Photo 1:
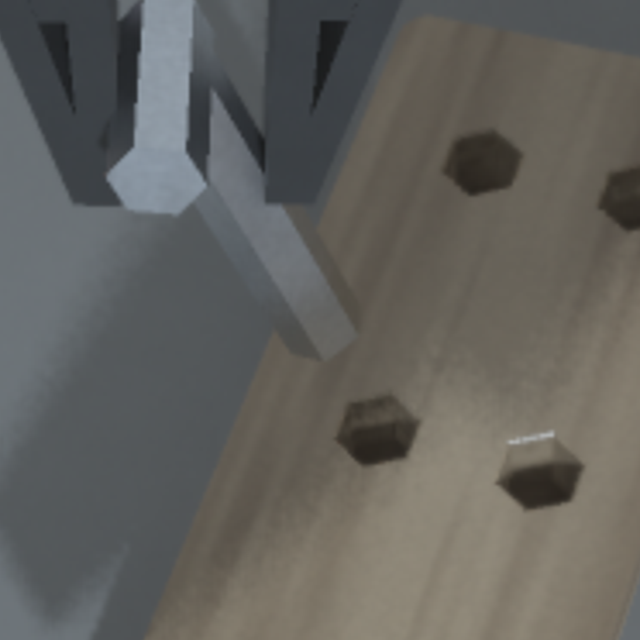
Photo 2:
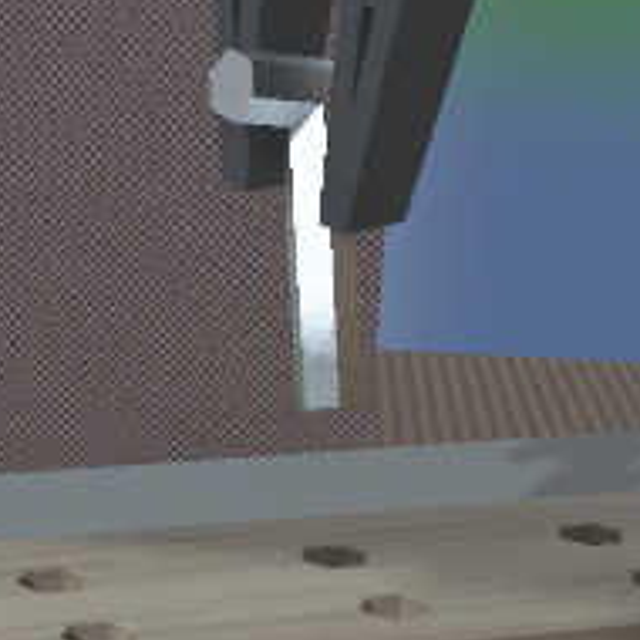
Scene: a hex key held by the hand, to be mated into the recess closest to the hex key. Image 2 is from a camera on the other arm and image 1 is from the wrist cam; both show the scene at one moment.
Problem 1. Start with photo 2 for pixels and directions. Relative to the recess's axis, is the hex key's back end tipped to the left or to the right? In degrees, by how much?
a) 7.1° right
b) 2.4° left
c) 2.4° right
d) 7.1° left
d

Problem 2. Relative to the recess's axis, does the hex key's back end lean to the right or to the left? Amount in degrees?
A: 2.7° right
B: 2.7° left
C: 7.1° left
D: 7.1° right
C

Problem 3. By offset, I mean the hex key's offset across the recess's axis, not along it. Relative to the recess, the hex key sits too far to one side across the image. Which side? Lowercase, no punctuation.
left

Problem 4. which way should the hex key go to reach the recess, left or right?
right

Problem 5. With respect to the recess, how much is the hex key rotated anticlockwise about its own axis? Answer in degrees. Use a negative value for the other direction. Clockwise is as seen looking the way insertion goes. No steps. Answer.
21.2

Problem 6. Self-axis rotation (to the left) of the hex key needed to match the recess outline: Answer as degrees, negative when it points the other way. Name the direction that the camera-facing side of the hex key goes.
21.2

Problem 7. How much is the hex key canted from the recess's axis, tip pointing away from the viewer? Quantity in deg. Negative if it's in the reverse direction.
-16.4

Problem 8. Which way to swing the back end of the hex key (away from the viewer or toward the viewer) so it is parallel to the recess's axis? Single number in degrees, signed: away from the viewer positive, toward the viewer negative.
-16.4

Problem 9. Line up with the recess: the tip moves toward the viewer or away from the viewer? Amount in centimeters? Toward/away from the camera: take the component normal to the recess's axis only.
0.3 cm toward

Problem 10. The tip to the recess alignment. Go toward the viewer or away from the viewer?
Toward

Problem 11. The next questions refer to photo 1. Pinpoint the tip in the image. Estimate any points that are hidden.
[326, 332]

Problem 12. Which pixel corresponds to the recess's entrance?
[377, 428]

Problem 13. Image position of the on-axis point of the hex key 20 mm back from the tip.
[225, 165]

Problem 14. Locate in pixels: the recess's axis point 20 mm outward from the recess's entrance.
[361, 297]

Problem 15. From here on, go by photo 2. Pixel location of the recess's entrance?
[334, 555]

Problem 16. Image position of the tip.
[330, 412]

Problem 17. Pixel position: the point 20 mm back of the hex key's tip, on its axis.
[319, 203]

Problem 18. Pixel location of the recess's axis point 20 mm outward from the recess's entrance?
[348, 355]

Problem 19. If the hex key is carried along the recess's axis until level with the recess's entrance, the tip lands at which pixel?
[321, 544]

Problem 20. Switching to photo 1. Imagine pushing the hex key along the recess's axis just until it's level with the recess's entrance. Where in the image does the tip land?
[339, 417]

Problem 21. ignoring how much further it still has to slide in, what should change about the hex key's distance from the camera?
make it closer

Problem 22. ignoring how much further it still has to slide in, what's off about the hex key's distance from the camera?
it's too far

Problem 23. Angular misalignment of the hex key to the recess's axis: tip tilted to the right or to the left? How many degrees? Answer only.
15.7° right

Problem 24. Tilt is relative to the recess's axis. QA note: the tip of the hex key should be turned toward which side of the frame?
Left

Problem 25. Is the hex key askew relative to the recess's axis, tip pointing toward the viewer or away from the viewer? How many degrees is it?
8.4° toward
